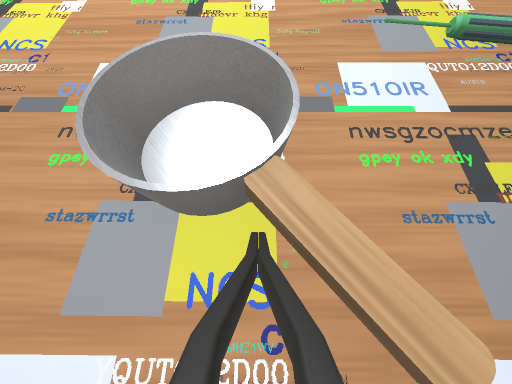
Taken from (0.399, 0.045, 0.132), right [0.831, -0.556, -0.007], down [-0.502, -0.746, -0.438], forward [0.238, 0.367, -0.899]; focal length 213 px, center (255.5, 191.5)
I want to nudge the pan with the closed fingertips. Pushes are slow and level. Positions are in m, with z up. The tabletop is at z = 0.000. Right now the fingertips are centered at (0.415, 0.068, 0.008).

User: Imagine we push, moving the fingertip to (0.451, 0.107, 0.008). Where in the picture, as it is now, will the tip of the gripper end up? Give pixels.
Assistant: (270, 165)

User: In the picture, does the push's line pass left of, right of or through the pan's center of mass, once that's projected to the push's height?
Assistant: Right of it

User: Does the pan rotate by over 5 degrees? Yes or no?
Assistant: Yes
